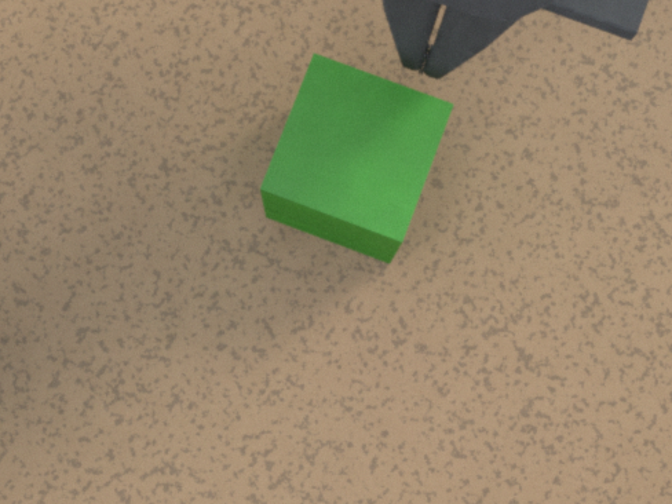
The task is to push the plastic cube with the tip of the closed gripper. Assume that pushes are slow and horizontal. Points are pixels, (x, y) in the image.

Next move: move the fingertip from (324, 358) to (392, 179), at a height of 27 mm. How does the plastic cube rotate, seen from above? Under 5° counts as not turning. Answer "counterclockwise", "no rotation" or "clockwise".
counterclockwise
